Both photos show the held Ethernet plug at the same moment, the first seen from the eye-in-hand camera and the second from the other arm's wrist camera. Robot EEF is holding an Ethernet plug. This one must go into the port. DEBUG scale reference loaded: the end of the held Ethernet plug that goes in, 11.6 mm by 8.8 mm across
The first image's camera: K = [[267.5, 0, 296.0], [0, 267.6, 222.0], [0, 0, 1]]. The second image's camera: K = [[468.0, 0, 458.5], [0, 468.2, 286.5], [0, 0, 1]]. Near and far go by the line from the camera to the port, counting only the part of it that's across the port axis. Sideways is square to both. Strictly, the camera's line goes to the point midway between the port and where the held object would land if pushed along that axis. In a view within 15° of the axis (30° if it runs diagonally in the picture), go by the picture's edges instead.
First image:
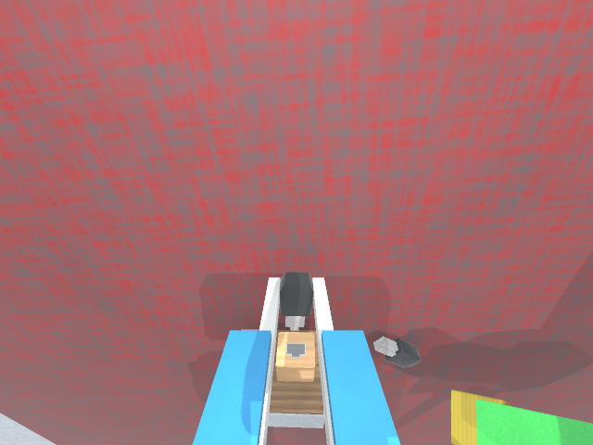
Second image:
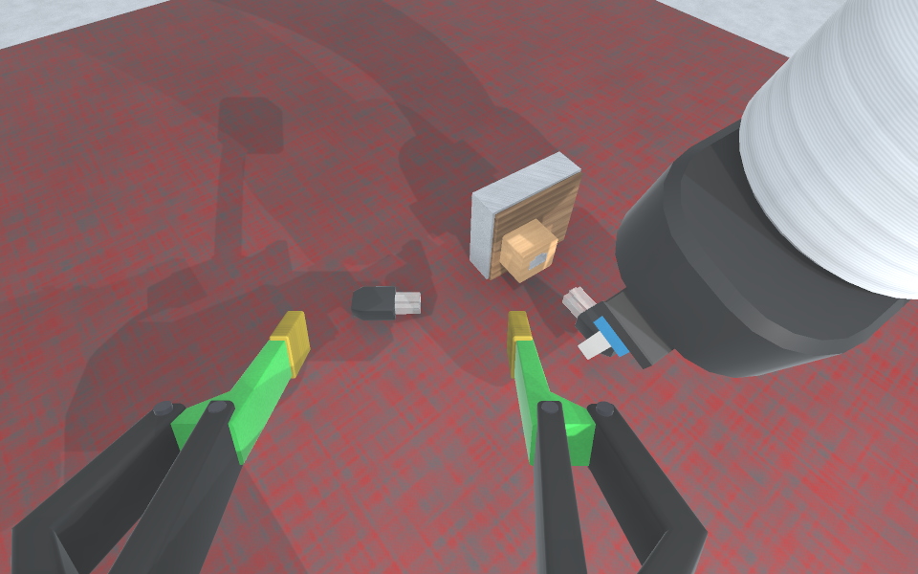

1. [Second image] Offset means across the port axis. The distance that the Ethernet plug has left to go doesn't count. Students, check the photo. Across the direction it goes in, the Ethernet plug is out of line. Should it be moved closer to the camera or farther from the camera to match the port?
Closer

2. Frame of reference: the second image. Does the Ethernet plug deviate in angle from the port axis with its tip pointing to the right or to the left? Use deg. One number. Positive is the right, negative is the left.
2
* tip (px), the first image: x=294, y=322
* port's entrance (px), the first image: x=295, y=348
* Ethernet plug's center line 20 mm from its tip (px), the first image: x=295, y=302
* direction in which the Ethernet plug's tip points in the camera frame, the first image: [-0.04, 0.82, 0.58]
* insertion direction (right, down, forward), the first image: [0.00, 0.82, 0.57]
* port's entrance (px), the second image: x=538, y=261
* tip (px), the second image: x=570, y=294
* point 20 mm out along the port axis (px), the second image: x=560, y=283
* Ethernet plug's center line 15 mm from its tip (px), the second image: x=588, y=313
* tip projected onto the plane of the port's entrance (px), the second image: x=538, y=262
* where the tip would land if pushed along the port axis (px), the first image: x=294, y=347

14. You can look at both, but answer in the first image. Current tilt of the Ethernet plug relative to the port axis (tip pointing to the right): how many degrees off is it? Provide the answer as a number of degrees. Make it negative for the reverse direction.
-2

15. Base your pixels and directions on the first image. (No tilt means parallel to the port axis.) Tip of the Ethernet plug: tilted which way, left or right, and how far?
2° to the left
